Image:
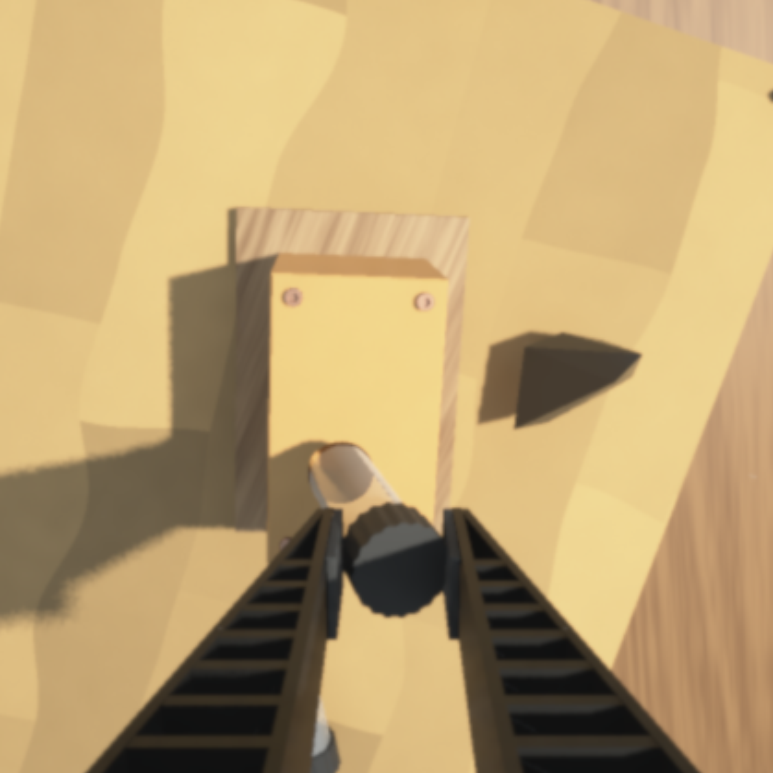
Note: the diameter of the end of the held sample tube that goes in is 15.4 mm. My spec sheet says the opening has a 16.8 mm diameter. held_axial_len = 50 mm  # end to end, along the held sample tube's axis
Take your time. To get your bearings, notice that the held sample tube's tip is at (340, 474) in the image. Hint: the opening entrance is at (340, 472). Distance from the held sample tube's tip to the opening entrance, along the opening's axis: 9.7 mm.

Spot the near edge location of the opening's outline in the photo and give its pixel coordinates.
(338, 441)
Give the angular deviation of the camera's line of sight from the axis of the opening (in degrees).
21°
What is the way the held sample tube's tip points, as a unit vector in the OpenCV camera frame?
[-0.29, -0.23, 0.93]
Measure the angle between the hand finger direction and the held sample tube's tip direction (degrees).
17°
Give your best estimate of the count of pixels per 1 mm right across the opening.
4.0
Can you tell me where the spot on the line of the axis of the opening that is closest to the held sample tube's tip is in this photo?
(341, 487)
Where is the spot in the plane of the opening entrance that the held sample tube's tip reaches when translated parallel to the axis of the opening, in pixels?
(339, 460)
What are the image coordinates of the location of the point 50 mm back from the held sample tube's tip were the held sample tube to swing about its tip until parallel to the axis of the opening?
(347, 573)
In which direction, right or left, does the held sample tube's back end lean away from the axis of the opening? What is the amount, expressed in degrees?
right, 12°
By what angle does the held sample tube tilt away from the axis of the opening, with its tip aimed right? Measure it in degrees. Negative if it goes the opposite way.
-12
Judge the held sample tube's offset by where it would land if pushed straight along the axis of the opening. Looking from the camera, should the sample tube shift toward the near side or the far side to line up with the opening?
Far side
